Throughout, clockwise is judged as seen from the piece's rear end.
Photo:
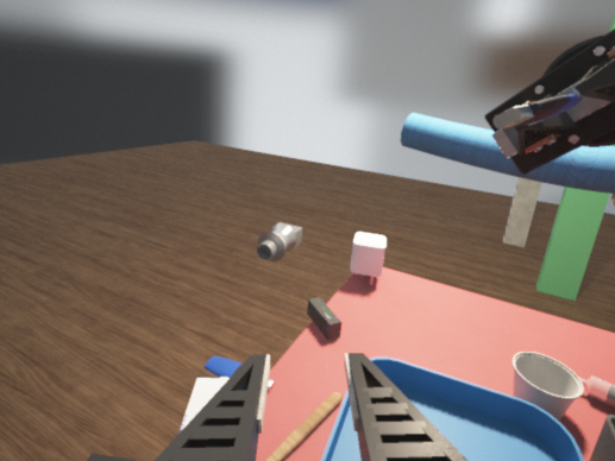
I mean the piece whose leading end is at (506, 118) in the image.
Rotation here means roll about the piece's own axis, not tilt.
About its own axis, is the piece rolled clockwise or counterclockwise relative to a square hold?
counterclockwise
